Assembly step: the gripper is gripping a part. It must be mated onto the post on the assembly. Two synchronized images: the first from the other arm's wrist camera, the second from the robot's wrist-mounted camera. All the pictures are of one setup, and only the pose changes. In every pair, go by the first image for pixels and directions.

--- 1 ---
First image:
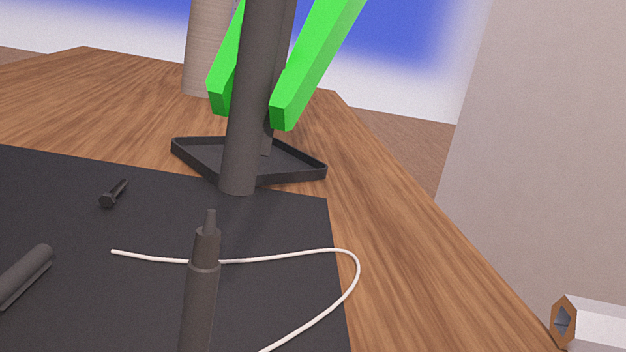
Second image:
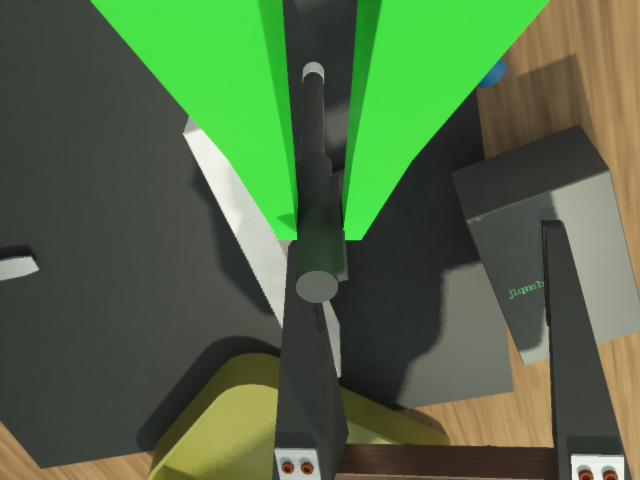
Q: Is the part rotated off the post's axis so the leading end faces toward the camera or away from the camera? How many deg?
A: 1 degree away

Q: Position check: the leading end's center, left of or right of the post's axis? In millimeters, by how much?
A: 5.3 mm right

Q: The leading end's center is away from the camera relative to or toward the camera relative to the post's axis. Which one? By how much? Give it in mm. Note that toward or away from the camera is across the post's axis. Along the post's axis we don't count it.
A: 10.9 mm away

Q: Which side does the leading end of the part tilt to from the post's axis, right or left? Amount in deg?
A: 1 degree left

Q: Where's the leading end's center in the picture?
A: (235, 189)

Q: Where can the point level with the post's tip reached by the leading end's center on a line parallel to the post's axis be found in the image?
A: (234, 196)

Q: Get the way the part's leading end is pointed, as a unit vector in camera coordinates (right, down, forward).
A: [-0.20, 0.92, 0.33]

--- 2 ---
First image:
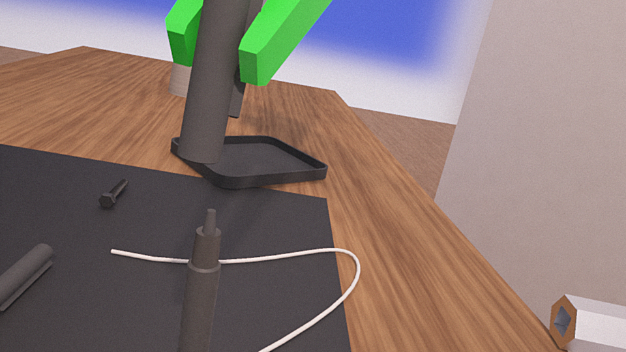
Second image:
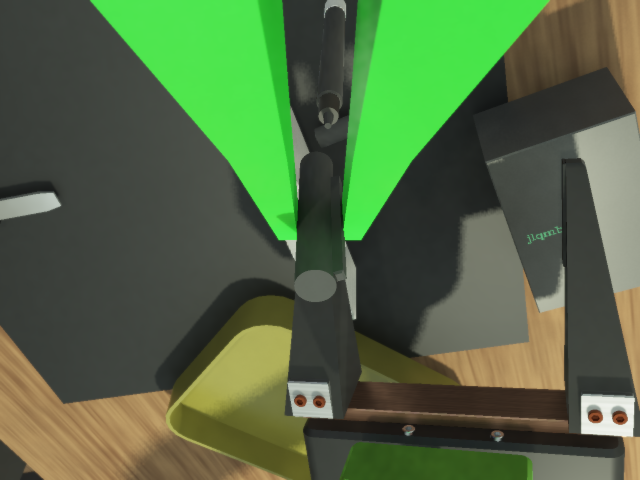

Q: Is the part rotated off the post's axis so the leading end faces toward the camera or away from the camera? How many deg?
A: 2 degrees toward

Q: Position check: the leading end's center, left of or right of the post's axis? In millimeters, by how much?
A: 4.5 mm left

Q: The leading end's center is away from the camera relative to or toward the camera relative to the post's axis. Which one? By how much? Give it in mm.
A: 3.5 mm toward

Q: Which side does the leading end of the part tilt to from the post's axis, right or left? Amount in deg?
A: 3 degrees left

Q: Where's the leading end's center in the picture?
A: (198, 157)

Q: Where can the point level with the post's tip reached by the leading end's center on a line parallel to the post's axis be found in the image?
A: (191, 214)

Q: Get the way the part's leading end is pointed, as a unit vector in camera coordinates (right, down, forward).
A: [-0.24, 0.93, 0.27]

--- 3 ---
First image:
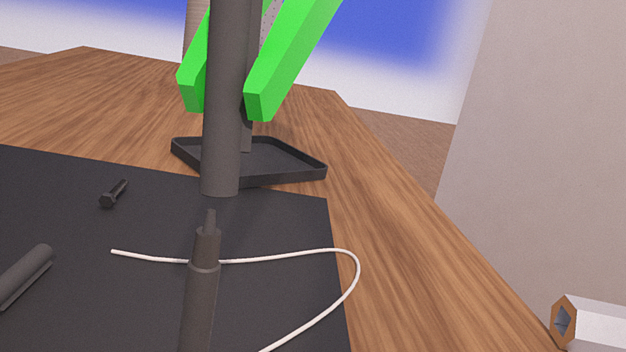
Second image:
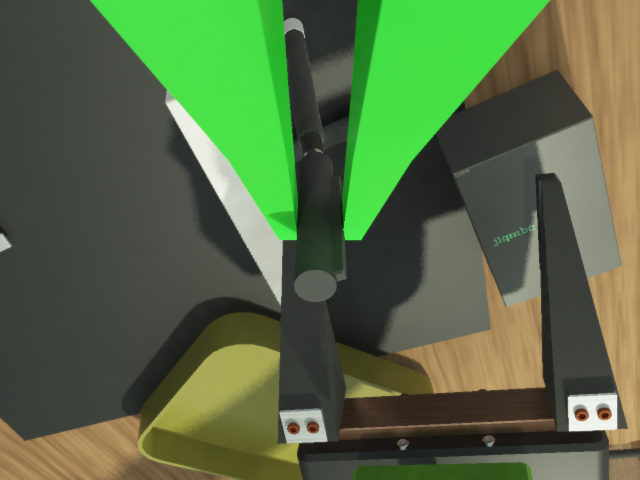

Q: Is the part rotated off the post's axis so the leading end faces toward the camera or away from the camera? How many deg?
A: 7 degrees toward

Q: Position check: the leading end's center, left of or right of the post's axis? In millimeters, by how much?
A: 1.0 mm right

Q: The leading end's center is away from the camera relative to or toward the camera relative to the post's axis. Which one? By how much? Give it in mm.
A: 3.2 mm away

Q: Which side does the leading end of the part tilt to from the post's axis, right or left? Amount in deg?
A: 4 degrees right

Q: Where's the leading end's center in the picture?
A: (218, 193)

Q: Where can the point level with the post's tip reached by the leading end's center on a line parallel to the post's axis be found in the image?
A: (216, 205)

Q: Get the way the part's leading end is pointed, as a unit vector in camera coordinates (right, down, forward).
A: [-0.11, 0.97, 0.21]

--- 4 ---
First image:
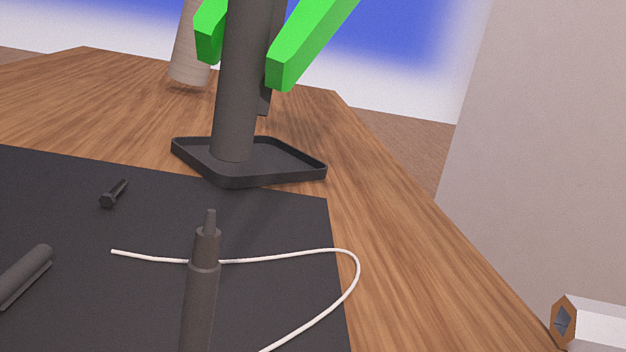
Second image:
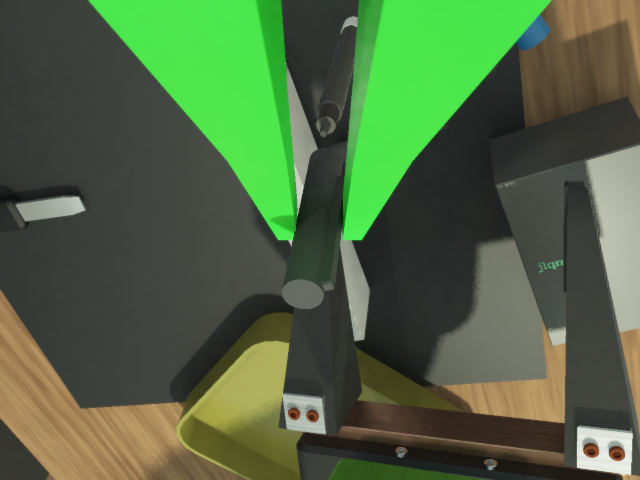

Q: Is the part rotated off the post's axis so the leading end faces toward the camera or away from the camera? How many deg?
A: 5 degrees away

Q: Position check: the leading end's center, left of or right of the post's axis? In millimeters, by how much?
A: 2.4 mm right

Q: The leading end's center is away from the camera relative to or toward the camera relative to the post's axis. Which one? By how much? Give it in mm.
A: 1.6 mm toward

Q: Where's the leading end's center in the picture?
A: (229, 154)

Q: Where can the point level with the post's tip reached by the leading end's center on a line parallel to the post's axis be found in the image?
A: (221, 214)

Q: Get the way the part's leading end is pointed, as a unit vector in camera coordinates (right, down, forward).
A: [-0.20, 0.90, 0.39]
